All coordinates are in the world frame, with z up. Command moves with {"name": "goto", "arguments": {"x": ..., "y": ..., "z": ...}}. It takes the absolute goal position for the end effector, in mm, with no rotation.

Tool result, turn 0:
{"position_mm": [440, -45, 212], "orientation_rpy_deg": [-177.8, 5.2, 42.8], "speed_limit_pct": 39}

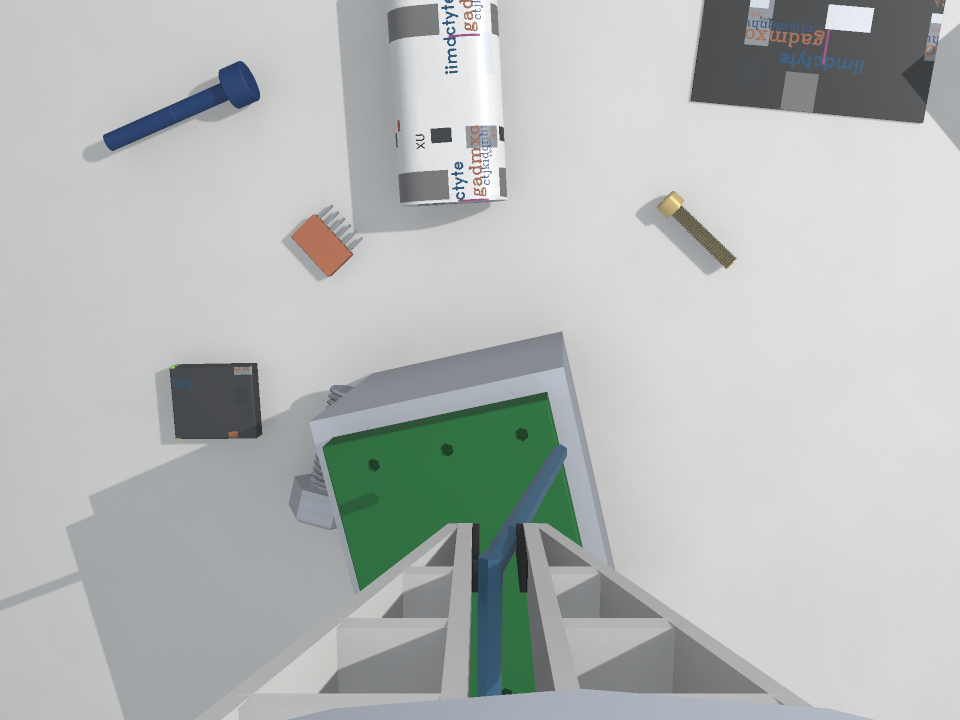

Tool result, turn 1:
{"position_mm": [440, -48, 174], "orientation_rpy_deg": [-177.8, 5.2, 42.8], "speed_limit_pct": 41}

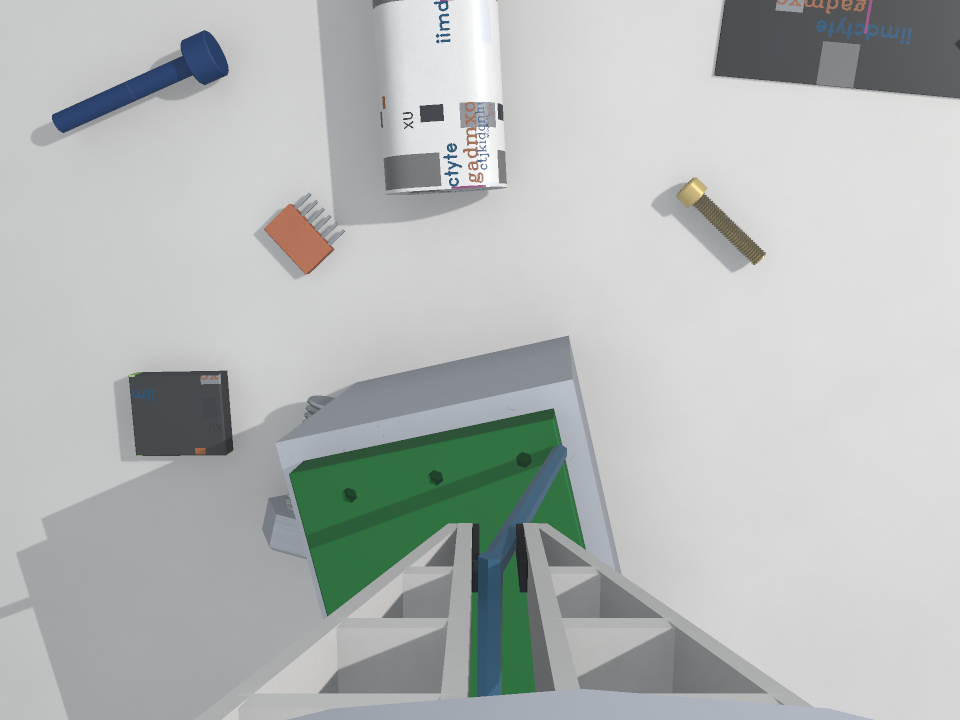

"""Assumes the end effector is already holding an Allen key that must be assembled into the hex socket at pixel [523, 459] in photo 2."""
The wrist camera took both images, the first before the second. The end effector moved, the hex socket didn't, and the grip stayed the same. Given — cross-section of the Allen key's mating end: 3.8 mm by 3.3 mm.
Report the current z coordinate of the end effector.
174 mm
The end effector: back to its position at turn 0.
{"name": "goto", "arguments": {"x": 440, "y": -45, "z": 212}}
